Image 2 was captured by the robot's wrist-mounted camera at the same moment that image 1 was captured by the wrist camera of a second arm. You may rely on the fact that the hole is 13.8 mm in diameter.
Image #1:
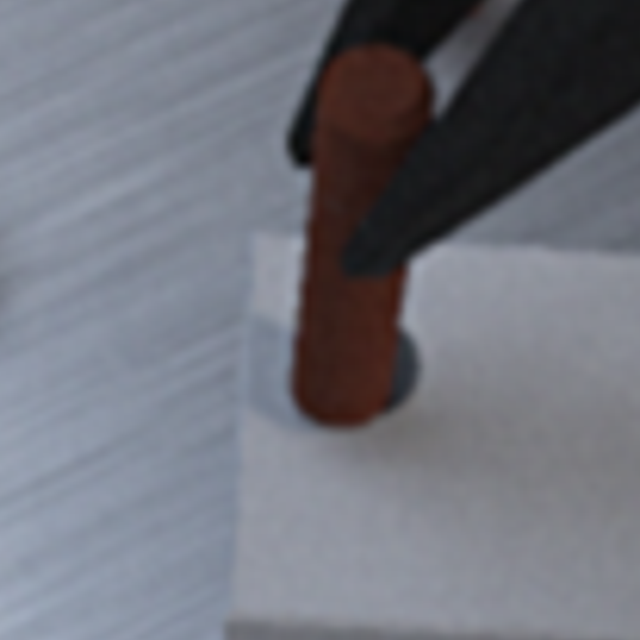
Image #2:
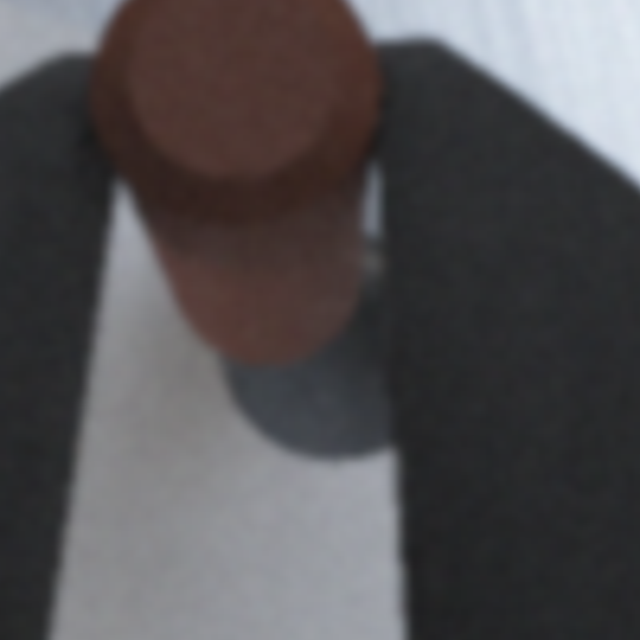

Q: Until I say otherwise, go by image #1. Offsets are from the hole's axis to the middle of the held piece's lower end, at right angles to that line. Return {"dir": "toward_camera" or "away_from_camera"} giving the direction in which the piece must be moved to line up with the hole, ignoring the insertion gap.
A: {"dir": "away_from_camera"}
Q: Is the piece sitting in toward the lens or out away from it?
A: in
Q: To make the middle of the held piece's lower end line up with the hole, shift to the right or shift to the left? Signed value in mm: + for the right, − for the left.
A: 1.8
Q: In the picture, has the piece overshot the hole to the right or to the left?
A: It has overshot to the left.
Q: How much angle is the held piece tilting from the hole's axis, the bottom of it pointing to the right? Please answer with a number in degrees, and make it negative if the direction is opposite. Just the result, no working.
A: -1
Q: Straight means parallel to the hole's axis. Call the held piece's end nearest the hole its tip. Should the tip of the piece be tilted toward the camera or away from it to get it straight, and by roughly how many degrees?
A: Away from the camera, 2°
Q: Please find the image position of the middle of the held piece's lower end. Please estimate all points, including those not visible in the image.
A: x=338, y=394
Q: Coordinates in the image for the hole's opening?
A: x=357, y=363
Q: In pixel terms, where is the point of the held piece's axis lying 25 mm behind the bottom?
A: x=356, y=259
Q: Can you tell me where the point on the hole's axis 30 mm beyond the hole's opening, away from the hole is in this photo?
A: x=372, y=206
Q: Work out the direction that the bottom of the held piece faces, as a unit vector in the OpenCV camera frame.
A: [0.00, 0.57, 0.82]
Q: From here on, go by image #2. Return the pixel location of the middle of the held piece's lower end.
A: x=266, y=275
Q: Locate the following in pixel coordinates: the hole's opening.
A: x=337, y=344
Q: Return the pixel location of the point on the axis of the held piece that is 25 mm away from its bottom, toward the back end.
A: x=254, y=202
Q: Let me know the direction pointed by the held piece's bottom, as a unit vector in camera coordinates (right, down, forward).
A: [0.00, 0.32, 0.95]
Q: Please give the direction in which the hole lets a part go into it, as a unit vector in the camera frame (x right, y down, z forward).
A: [0.02, 0.35, 0.94]
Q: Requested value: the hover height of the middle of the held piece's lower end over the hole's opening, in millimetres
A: 2.0 mm
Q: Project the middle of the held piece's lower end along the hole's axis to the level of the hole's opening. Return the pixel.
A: x=268, y=280
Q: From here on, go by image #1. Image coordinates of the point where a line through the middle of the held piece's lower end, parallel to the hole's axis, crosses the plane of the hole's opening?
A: x=337, y=403
